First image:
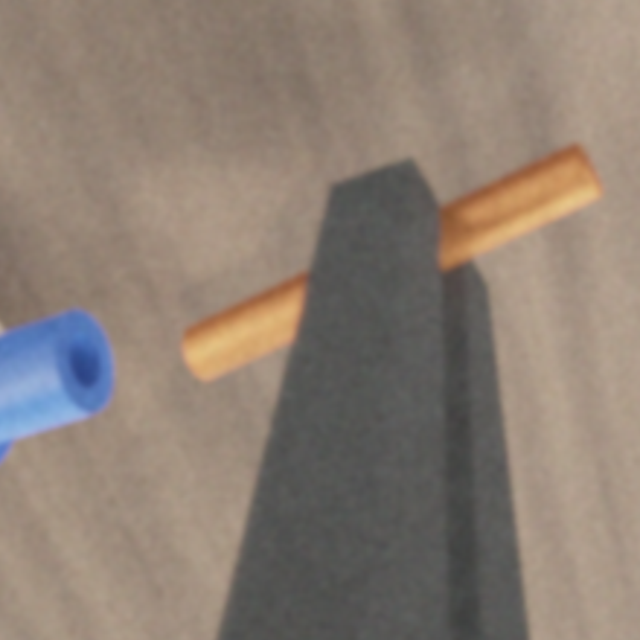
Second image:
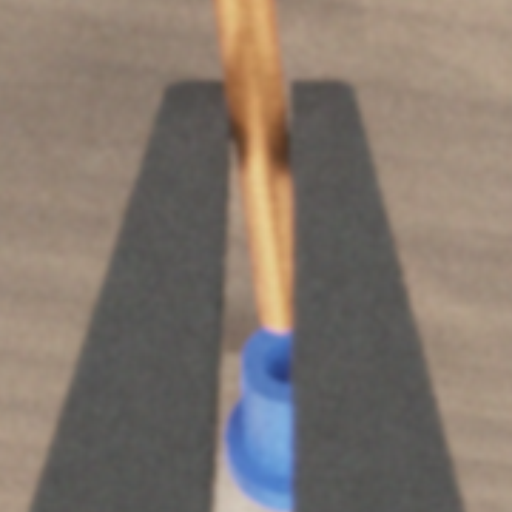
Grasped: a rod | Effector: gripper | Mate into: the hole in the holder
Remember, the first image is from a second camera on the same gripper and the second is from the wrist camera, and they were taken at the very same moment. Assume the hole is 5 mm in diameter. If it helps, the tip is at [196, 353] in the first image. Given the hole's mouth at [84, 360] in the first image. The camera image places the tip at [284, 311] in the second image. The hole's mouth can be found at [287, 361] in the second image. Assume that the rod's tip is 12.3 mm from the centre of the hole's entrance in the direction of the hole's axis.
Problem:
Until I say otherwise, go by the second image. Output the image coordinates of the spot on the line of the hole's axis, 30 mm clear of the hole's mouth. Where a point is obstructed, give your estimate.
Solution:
[285, 144]
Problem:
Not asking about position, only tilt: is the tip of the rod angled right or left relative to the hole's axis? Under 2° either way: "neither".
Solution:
right
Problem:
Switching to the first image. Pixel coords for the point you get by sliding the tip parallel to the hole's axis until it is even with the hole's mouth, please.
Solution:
[74, 391]
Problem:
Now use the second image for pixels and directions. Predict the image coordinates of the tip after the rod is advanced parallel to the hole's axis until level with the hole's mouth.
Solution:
[285, 393]
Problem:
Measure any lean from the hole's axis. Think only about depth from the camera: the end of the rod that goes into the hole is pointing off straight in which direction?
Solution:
Toward the camera
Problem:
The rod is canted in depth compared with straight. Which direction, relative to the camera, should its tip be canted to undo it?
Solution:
Away from the camera
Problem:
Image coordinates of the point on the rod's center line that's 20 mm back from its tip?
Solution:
[262, 141]
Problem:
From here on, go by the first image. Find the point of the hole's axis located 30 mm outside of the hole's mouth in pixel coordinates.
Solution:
[388, 264]
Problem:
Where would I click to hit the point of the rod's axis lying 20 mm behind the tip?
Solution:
[400, 257]
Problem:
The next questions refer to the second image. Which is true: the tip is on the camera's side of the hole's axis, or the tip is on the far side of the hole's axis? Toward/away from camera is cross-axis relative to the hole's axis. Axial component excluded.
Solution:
camera's side
